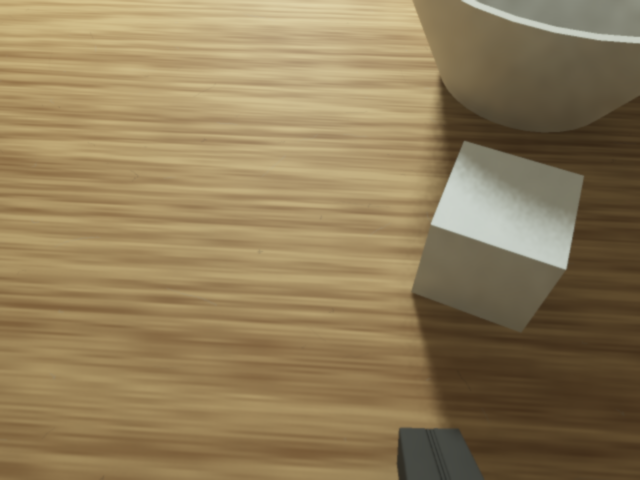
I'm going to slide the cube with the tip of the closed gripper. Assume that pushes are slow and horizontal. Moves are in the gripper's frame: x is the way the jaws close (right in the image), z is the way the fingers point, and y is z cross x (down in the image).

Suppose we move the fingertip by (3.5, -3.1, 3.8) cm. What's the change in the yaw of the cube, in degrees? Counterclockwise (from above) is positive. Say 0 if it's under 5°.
19
